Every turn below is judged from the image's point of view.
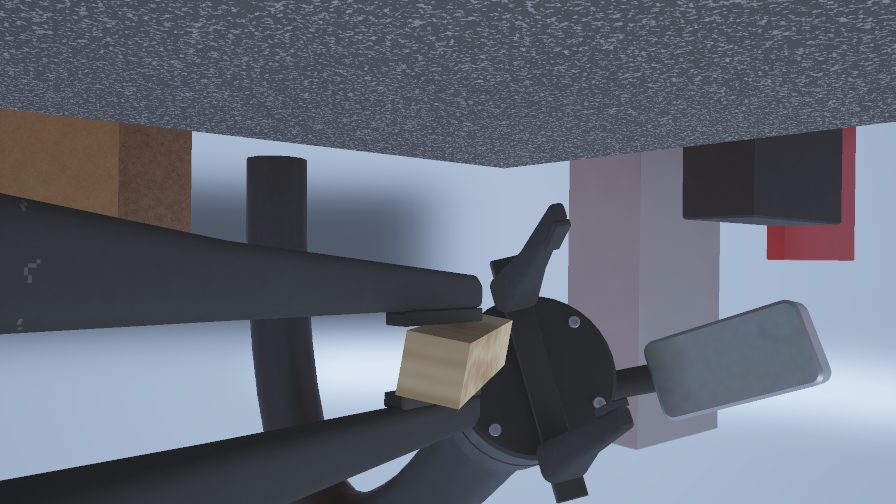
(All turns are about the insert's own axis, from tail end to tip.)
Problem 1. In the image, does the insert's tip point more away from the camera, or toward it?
away
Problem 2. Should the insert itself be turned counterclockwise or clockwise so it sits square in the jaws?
counterclockwise
